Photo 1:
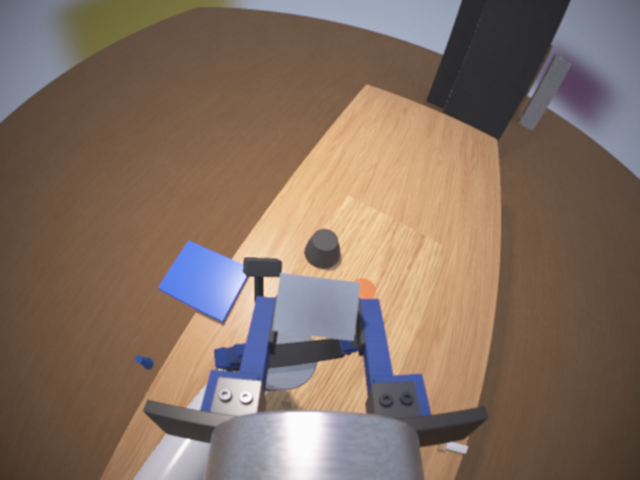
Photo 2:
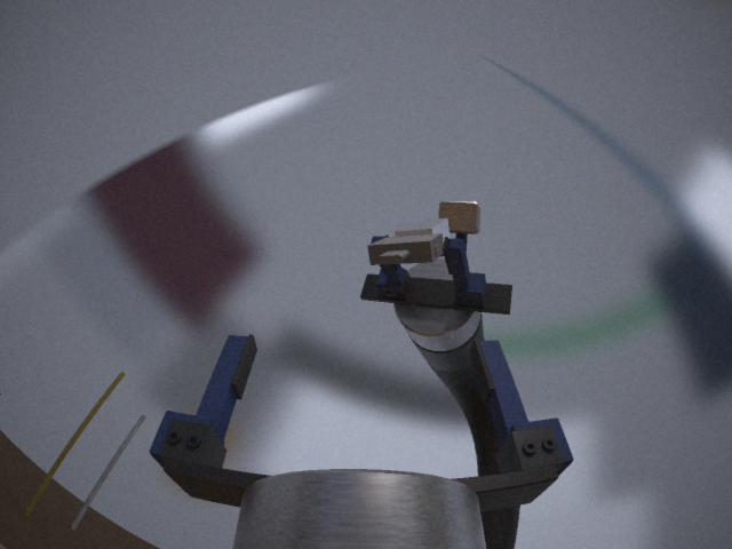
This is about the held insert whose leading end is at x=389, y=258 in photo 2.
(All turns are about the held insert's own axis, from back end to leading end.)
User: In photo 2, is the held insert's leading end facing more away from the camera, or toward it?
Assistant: toward

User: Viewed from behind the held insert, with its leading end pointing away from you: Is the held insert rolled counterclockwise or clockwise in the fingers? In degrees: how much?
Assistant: clockwise, 6.1°

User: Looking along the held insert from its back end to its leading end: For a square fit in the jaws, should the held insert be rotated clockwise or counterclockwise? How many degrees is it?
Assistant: counterclockwise, 6.1°

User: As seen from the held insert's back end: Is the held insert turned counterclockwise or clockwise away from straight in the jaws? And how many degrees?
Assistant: clockwise, 6.1°

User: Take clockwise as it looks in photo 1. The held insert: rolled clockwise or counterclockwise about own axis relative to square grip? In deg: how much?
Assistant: clockwise, 6.1°
